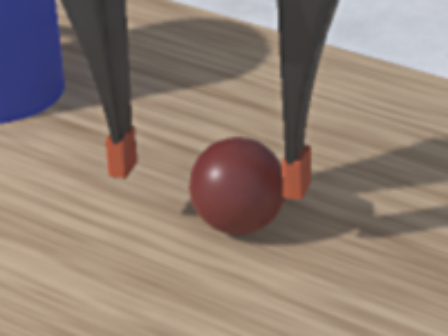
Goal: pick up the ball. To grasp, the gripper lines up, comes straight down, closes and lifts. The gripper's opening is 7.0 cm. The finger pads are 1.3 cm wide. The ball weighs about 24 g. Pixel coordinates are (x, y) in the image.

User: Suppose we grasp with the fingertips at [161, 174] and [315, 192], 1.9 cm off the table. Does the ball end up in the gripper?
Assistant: Yes.
